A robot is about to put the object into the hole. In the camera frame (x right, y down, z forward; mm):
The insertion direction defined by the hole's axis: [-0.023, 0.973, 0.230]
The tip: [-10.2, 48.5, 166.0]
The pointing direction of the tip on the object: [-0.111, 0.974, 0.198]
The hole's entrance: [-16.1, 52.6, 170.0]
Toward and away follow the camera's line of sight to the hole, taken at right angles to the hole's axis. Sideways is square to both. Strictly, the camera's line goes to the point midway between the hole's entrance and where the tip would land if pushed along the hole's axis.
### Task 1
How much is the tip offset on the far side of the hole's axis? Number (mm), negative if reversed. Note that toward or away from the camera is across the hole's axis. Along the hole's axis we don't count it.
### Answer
-3.4

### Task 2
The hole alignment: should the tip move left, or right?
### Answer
left

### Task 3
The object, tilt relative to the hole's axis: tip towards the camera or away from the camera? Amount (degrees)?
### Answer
towards, 1.4°

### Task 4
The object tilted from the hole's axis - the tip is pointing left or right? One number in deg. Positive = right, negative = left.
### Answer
-5.2
